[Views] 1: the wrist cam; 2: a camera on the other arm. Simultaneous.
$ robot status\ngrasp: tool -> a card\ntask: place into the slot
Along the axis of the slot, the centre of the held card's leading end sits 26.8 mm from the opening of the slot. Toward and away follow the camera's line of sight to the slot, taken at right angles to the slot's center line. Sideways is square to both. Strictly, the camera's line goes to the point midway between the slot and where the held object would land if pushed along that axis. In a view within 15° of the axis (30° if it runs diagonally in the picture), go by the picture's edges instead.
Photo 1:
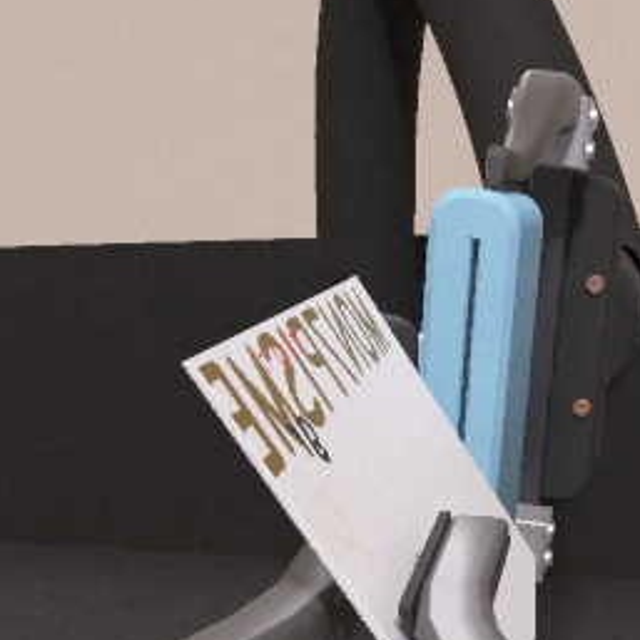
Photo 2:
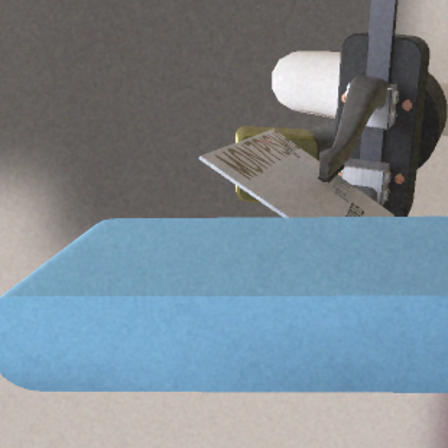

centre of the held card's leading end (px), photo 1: (447, 423)
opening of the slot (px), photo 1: (463, 390)
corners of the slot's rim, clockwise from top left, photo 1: (471, 246), (478, 247), (456, 524), (450, 523)
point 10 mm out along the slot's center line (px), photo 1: (453, 399)
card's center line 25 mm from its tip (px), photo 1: (433, 460)
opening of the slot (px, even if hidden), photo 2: (269, 256)
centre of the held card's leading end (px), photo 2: (295, 223)
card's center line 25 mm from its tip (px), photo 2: (310, 204)
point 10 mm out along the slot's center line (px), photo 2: (278, 239)
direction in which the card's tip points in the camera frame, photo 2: [-0.04, 0.30, -0.95]
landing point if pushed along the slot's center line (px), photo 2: (273, 267)
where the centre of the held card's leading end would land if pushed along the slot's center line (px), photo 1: (476, 396)

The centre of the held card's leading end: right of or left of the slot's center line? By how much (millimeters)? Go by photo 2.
1.8 mm right

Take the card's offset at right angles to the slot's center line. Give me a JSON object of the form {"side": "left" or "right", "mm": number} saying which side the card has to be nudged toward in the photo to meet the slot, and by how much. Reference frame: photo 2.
{"side": "left", "mm": 1.8}

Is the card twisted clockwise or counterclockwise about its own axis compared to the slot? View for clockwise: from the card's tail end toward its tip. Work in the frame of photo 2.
counterclockwise

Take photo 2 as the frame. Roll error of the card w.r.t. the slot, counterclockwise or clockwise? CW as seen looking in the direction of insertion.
counterclockwise

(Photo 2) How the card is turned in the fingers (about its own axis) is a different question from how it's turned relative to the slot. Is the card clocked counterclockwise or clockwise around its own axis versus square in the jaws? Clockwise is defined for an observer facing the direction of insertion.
counterclockwise

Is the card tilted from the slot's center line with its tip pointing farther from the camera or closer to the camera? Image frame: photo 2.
closer

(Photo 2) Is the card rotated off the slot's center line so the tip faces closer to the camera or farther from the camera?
closer

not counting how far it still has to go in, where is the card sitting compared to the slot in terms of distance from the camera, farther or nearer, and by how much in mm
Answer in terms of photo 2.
farther, 1.7 mm

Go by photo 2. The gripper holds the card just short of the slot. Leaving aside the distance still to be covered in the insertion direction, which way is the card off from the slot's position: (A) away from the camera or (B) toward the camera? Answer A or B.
A

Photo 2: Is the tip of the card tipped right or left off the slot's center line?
left

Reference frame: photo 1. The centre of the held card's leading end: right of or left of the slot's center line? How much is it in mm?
2.3 mm right

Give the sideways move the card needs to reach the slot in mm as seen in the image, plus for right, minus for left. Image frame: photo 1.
-2.3 mm
